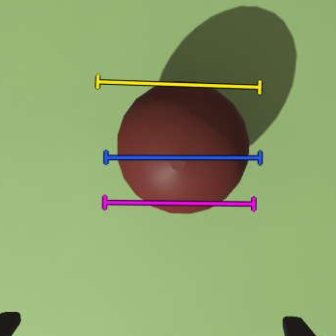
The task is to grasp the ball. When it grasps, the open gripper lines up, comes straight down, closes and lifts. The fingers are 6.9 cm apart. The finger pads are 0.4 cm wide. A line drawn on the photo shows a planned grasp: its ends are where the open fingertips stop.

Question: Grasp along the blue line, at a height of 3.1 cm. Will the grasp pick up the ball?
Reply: Yes
